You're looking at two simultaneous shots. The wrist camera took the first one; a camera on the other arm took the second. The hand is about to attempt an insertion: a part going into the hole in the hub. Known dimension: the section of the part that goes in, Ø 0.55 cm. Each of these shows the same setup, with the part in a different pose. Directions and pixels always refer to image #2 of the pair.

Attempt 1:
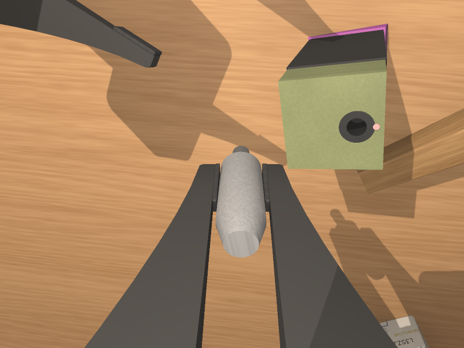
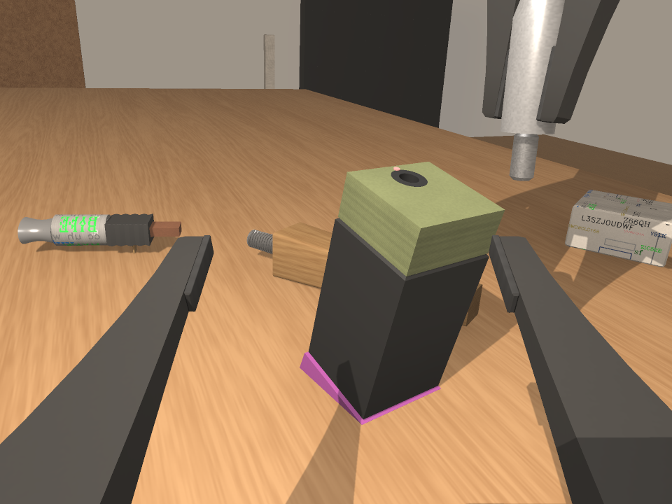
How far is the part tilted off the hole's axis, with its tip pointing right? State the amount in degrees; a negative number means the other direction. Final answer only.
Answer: 13

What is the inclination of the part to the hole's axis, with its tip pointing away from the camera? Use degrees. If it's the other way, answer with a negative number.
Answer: -13

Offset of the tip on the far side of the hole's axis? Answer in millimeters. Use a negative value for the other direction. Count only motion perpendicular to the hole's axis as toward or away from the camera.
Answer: -20.6

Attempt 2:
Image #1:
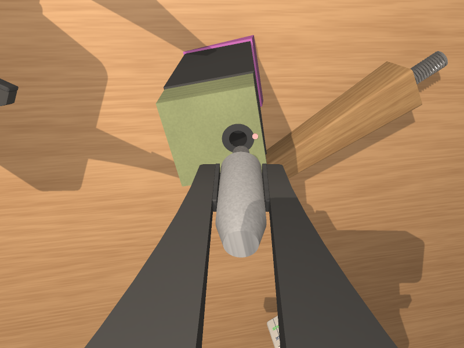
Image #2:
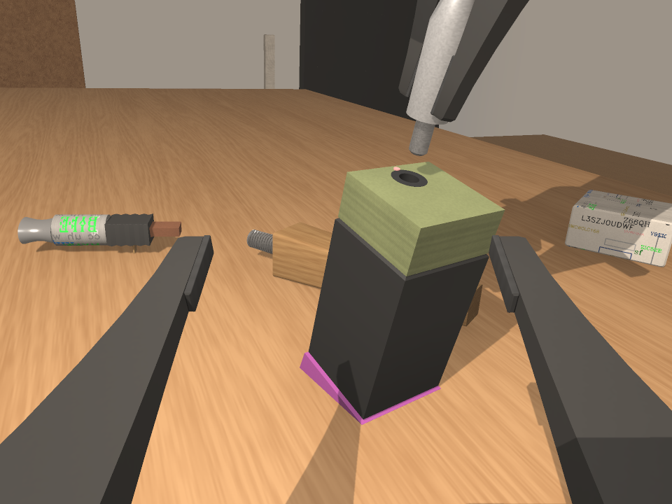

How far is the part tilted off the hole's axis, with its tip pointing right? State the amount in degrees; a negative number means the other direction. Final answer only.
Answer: 0

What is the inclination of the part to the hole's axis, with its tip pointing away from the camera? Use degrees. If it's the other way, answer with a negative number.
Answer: 0

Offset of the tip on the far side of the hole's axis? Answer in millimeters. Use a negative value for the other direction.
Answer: 1.5

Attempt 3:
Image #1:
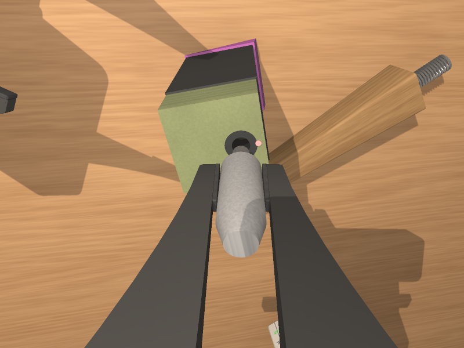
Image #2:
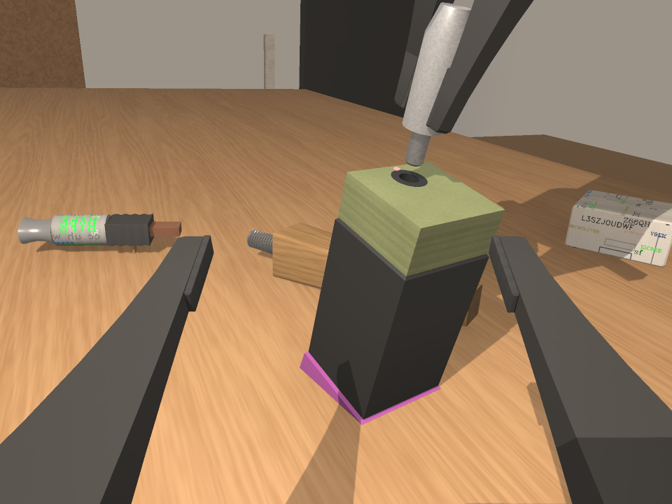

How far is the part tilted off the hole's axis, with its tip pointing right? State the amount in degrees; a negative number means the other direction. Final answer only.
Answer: 0

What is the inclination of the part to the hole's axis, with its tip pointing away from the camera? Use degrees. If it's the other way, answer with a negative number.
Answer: 0

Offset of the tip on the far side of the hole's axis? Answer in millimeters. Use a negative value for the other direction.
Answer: 0.0

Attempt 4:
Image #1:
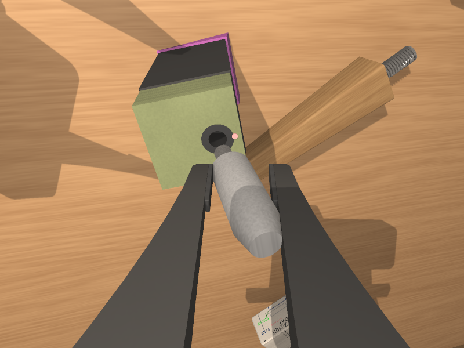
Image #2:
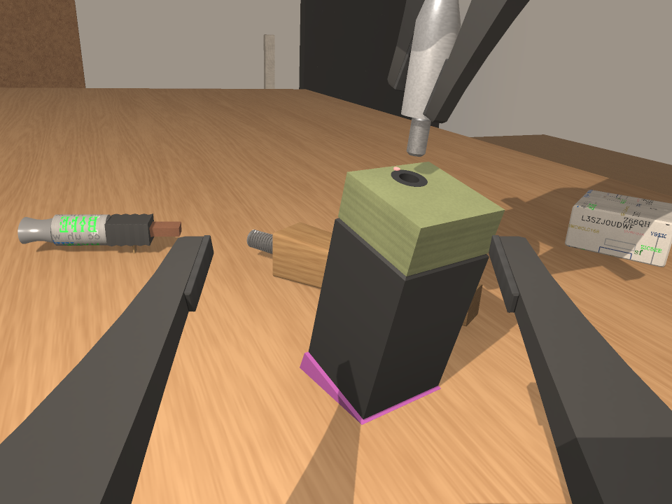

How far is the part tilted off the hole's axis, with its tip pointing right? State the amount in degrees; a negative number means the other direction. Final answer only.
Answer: 5

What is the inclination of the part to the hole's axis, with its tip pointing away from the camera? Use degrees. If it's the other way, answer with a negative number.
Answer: -10

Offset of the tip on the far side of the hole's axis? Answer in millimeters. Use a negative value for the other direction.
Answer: 1.5
